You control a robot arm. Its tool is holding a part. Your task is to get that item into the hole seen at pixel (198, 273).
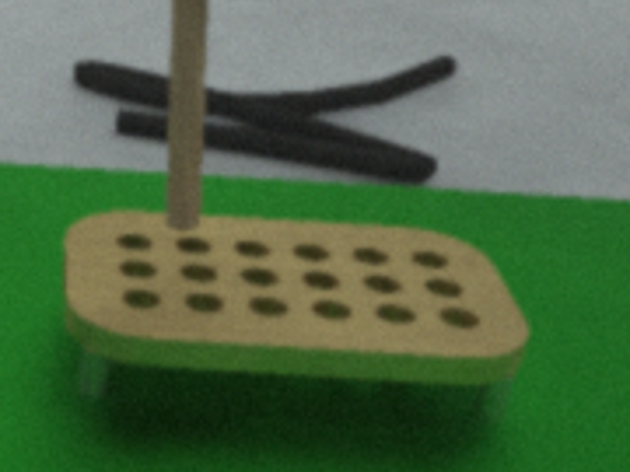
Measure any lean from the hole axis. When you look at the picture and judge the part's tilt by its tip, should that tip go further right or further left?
The tip should go further left.

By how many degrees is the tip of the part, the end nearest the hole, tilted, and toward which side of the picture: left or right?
5° to the right

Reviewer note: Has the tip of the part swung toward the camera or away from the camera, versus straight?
The tip has swung 5° toward the camera.

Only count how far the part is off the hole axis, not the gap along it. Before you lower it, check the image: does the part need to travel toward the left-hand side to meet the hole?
No

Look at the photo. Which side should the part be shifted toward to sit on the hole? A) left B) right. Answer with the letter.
B
